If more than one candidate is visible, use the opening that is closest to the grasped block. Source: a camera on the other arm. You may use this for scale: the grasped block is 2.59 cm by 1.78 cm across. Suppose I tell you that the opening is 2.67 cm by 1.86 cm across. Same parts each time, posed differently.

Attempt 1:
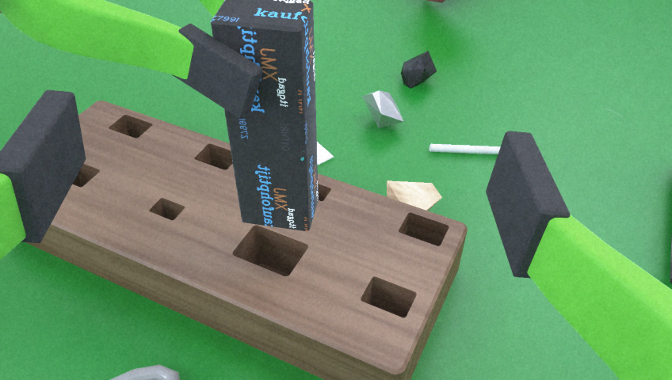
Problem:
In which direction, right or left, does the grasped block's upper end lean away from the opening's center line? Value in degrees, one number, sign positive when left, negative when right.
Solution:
0
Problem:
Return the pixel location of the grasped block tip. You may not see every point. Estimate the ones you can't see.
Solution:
(280, 211)

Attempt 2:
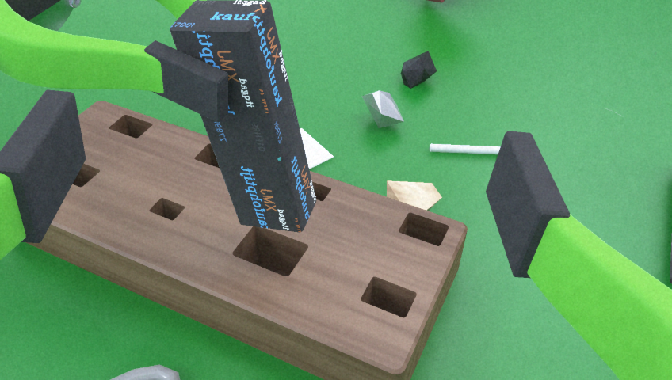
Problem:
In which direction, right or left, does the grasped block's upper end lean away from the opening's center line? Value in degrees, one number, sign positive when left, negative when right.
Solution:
+8
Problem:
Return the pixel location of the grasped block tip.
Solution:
(278, 213)

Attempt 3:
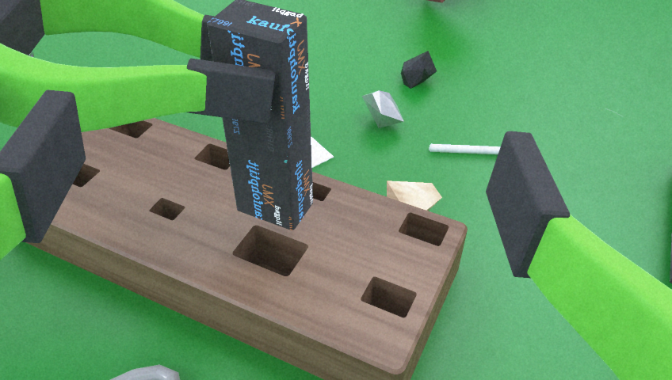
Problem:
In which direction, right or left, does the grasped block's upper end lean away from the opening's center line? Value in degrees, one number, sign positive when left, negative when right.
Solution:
0
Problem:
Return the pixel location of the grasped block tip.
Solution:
(275, 207)

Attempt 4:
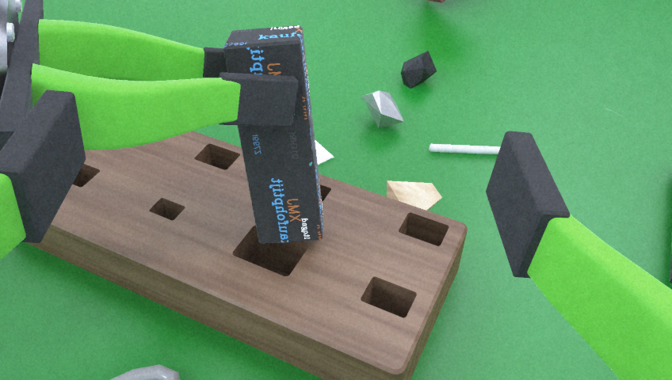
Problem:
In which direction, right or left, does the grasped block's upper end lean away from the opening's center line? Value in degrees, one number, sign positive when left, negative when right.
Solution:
+3
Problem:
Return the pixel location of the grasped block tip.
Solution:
(292, 230)

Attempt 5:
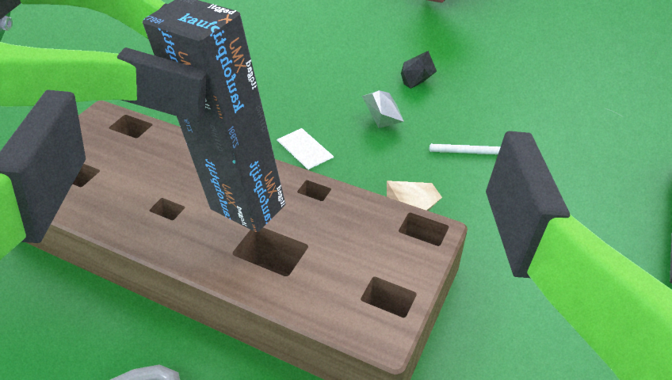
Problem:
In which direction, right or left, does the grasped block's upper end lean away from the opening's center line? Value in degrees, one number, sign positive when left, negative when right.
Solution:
+6
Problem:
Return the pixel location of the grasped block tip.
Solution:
(248, 207)

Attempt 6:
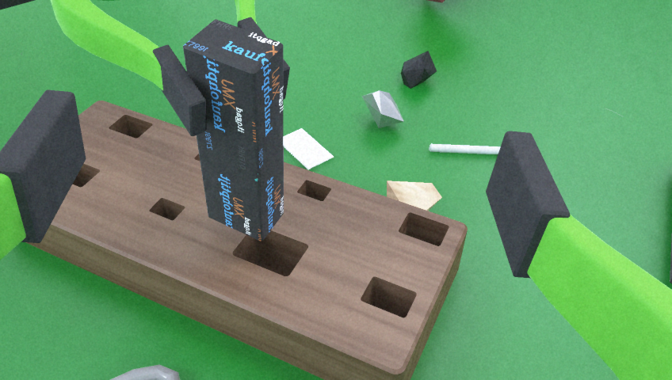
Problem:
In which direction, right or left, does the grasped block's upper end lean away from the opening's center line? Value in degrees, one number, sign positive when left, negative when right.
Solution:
-3
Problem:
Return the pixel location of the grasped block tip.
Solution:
(246, 215)

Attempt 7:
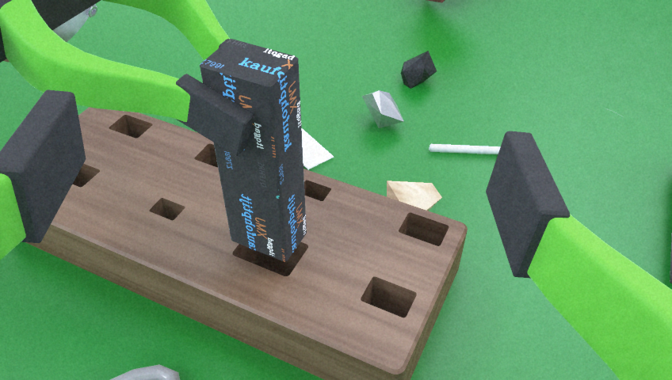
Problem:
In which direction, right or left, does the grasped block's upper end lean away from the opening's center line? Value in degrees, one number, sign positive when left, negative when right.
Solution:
0
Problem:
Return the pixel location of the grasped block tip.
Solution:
(269, 237)

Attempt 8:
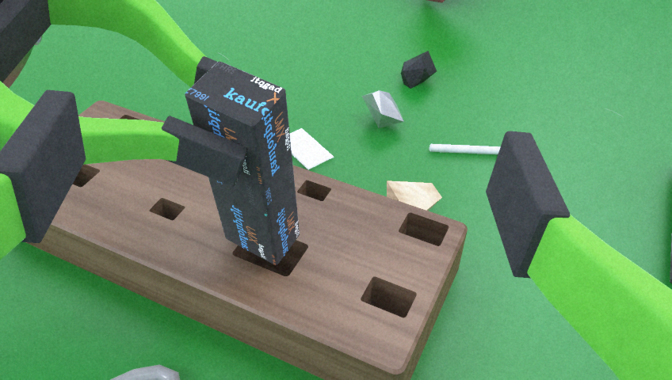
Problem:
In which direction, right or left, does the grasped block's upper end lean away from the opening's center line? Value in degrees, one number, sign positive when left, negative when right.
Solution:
+2
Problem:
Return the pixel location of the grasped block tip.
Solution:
(262, 236)
